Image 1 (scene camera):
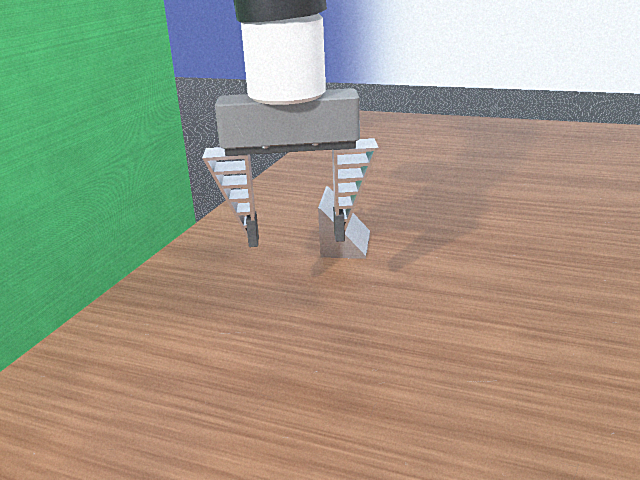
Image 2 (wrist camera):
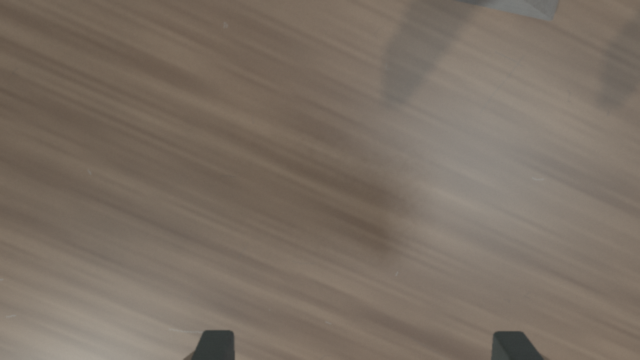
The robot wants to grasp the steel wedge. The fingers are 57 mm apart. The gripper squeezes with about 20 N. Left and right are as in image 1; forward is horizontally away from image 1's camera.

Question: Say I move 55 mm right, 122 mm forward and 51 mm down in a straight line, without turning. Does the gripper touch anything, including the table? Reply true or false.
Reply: true
